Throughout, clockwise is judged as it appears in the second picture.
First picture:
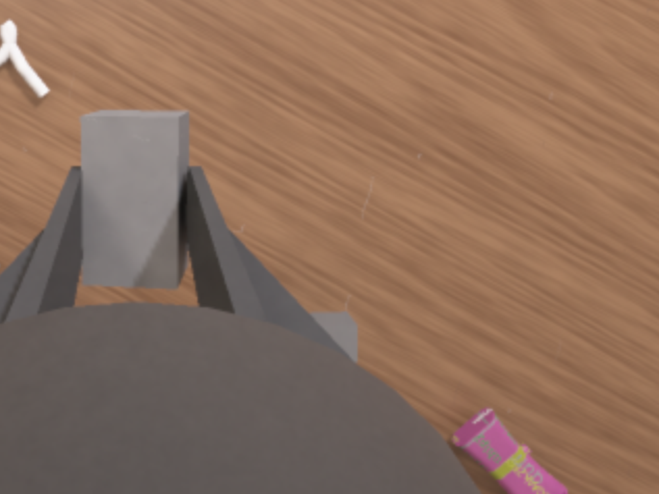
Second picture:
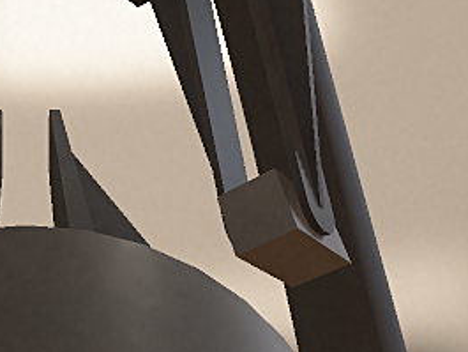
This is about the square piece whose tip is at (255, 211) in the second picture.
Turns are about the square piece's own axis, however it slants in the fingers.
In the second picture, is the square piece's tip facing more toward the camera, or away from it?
toward

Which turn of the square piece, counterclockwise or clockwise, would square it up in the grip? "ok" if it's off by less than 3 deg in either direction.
clockwise

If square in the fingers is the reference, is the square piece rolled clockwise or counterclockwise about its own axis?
counterclockwise
